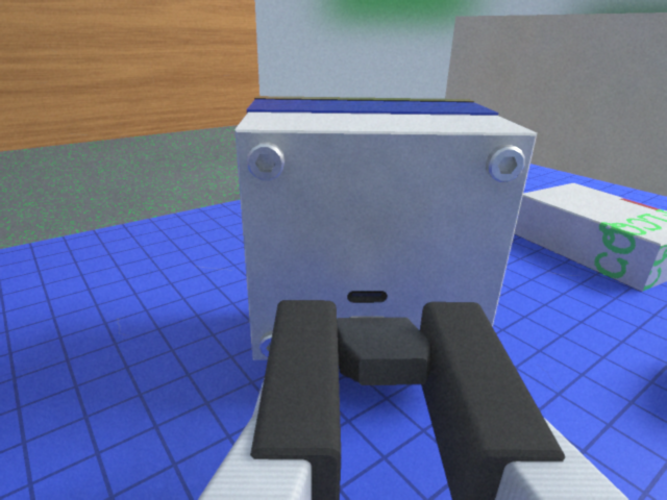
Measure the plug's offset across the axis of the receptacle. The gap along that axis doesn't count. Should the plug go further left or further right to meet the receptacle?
right

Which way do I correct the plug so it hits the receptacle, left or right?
right

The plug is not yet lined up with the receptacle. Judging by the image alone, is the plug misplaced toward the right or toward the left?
Toward the left

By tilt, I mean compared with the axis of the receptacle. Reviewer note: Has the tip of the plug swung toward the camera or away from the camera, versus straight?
The tip has swung 21° away from the camera.

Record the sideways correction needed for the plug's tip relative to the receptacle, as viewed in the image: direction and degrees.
Right, 5°

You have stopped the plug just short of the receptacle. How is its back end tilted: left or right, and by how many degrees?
Right, 5°

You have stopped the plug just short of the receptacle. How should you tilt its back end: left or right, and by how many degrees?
Left, 5°
